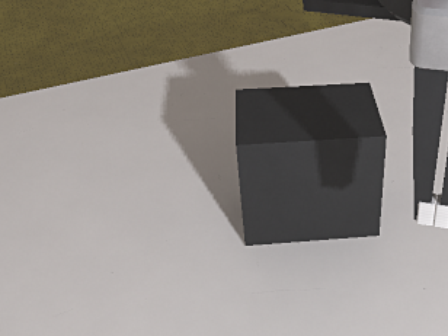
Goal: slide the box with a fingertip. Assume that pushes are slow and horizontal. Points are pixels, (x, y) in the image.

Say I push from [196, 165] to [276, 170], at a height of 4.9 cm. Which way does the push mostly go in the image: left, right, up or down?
right

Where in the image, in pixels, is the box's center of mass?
[308, 163]

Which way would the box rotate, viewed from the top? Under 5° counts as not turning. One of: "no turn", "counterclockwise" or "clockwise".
counterclockwise
